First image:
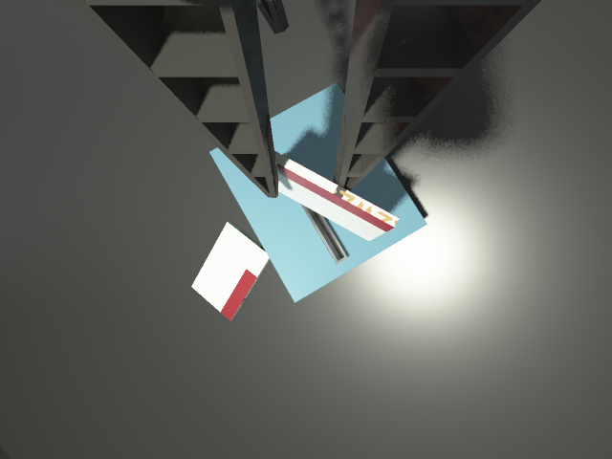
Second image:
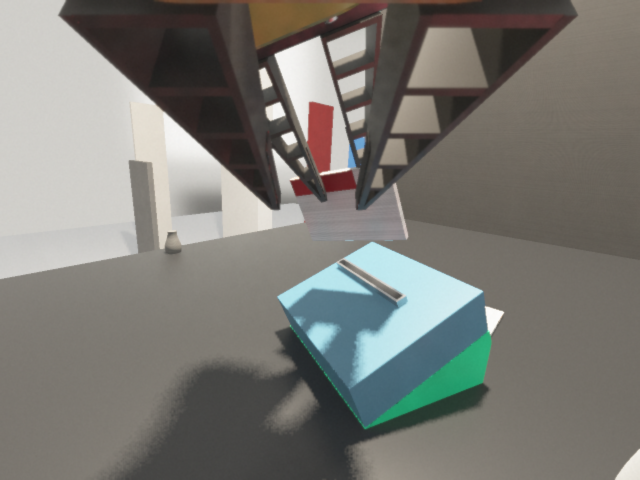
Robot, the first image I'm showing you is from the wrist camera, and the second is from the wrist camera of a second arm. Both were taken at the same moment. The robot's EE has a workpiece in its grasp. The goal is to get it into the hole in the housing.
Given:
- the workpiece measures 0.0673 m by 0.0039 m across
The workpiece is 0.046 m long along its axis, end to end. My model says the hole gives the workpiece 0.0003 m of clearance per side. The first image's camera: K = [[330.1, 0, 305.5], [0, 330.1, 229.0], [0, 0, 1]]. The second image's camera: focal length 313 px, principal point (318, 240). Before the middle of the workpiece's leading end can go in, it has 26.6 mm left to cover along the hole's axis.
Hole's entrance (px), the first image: (310, 207)
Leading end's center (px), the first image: (309, 204)
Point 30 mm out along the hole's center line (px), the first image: (311, 194)
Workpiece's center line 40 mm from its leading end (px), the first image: (310, 181)
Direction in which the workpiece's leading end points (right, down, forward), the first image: [0.00, 0.14, 0.99]
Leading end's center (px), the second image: (356, 239)
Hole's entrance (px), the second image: (366, 276)
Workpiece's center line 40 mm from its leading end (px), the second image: (337, 180)
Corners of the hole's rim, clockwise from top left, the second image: (338, 261), (343, 259), (403, 295), (397, 299)
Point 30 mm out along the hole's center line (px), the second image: (353, 237)
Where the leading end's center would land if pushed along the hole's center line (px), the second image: (366, 272)
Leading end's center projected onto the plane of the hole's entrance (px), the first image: (309, 214)

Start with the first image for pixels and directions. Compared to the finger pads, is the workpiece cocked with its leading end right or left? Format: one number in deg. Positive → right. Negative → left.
0

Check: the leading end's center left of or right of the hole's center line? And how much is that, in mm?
Left, 0.8 mm

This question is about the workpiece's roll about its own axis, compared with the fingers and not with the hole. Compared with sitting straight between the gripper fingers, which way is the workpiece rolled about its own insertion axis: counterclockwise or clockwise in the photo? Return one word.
clockwise

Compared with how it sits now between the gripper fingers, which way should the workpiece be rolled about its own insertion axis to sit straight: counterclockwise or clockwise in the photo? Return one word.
counterclockwise

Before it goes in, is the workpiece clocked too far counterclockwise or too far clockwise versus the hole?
counterclockwise

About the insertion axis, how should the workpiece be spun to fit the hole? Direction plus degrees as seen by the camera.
CW 31°

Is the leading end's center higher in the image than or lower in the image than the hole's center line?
Lower

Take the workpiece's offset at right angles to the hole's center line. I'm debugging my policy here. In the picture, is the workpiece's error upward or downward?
Downward

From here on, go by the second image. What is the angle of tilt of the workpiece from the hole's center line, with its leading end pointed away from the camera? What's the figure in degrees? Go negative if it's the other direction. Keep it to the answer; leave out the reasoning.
0
